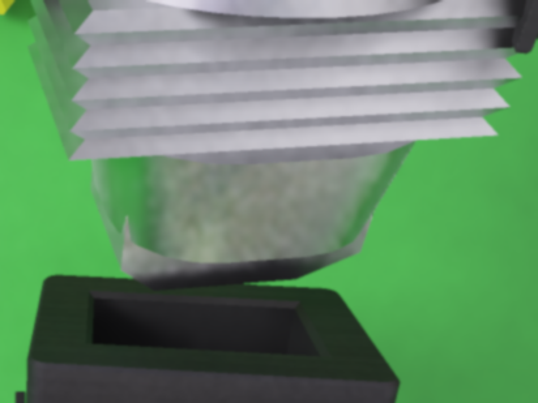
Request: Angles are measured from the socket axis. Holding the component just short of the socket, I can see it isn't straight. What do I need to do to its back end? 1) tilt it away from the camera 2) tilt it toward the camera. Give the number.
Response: 1
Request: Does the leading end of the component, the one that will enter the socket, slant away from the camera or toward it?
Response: away
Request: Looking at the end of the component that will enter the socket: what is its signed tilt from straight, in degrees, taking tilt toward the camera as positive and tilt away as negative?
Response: -17°
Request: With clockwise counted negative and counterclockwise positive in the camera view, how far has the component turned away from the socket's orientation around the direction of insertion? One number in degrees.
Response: +13°
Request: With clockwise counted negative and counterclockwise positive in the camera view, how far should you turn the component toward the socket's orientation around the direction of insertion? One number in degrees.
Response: -13°
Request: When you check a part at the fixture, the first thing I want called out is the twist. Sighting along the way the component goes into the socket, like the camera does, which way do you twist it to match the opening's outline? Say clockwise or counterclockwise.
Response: clockwise
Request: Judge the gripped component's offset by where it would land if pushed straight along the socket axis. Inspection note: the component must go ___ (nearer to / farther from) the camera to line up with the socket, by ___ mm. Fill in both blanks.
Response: Farther from, 3.1 mm
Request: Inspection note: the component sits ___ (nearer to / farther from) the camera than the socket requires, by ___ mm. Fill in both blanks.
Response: Nearer to, 3.1 mm
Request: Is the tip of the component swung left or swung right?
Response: It's swung left.
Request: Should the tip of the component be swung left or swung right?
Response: It should be swung right.
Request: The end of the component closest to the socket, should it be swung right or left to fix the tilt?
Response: It should be swung right.
